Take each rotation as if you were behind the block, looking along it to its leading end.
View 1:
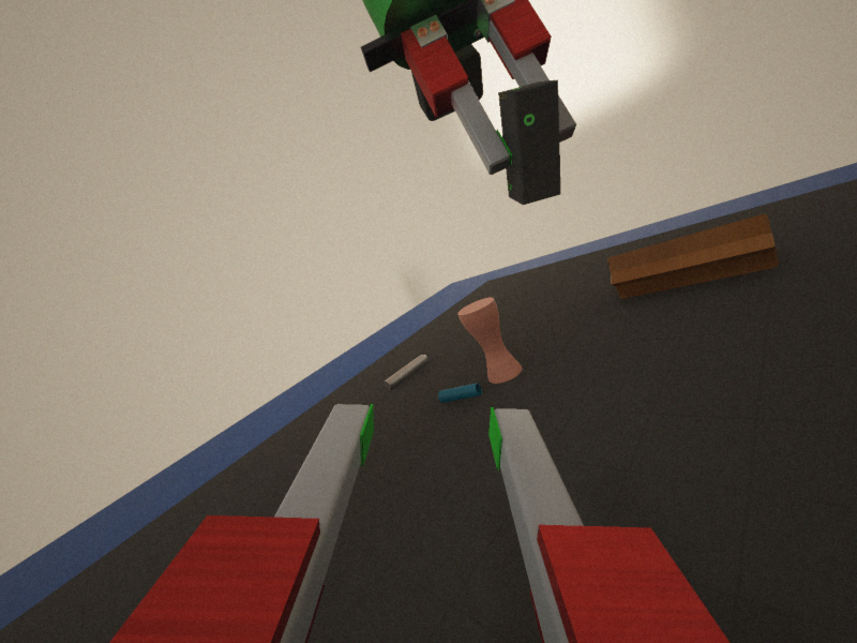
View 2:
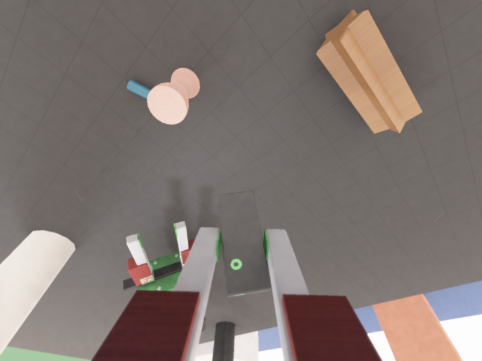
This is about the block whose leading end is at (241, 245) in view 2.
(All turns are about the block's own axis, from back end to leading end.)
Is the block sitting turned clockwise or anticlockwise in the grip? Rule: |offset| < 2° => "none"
Anticlockwise

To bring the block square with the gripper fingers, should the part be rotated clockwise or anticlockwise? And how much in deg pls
Clockwise, 10°
